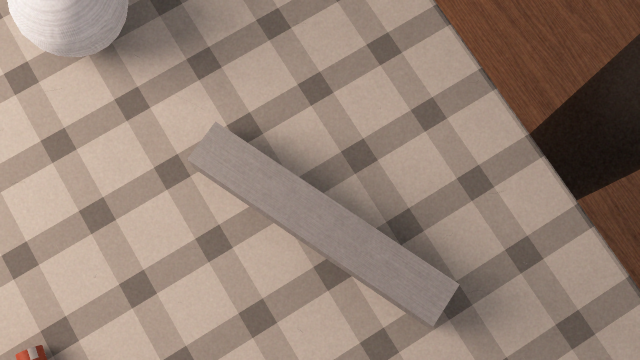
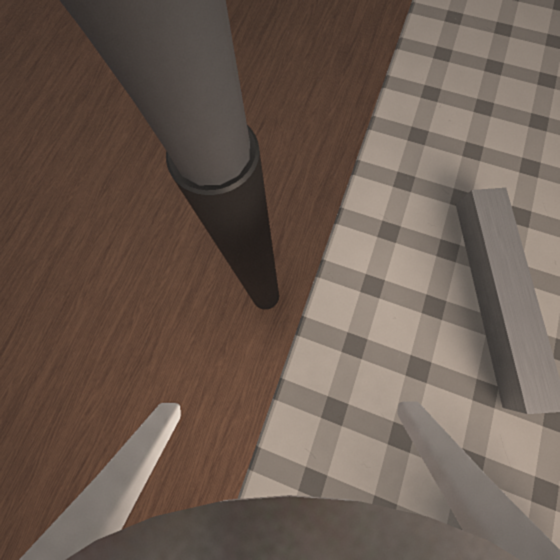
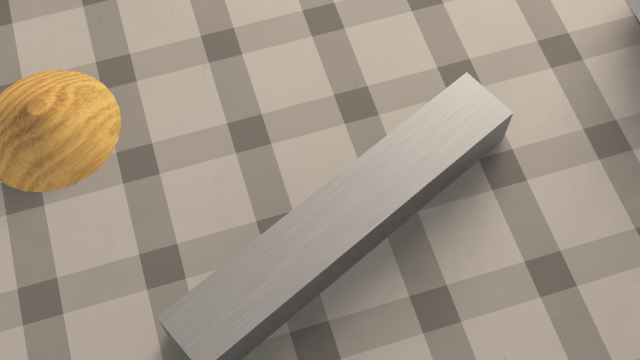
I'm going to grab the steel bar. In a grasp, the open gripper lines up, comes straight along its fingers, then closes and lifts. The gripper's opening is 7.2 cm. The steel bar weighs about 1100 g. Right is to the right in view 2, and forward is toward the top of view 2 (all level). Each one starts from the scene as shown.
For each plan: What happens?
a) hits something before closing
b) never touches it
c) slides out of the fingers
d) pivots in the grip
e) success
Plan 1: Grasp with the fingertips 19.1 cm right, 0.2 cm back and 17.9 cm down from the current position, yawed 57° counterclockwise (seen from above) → a
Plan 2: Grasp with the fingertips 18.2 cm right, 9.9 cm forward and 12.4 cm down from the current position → b
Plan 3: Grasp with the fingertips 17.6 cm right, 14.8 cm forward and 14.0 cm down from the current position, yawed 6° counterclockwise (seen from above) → d
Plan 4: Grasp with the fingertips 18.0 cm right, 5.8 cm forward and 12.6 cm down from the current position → b
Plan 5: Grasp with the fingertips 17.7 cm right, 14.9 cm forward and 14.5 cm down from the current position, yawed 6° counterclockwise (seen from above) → d
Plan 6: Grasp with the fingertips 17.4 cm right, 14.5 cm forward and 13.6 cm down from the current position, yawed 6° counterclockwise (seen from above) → d
